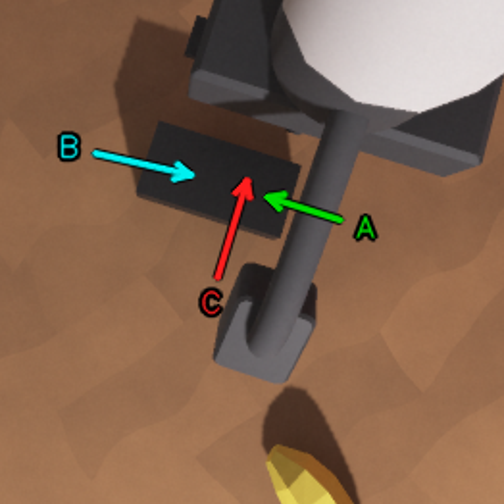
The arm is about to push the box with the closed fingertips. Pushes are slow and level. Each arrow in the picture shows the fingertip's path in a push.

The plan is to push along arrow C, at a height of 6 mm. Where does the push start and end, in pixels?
From (217, 277) to (247, 180)

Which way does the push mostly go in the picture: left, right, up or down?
up

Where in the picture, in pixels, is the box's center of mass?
(217, 181)

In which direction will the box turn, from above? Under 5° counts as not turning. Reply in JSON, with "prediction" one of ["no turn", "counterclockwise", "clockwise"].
{"prediction": "counterclockwise"}
